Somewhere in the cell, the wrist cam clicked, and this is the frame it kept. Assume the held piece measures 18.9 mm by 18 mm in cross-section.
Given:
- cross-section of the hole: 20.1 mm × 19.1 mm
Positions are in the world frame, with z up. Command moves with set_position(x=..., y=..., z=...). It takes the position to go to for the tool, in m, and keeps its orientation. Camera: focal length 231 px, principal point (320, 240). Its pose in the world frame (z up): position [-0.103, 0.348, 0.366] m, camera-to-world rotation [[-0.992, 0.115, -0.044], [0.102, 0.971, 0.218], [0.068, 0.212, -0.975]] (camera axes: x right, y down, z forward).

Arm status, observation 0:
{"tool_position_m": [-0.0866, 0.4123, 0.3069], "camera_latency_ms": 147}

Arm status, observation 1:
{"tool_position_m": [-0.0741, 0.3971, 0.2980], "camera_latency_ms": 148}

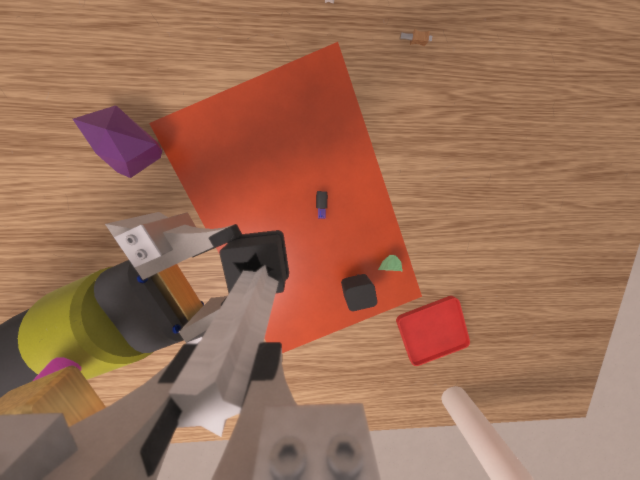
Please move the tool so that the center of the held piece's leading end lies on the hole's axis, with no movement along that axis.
set_position(x=-0.0714, y=0.3917, z=0.2983)
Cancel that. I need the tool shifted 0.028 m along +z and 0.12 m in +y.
set_position(x=-0.0741, y=0.5171, z=0.3260)
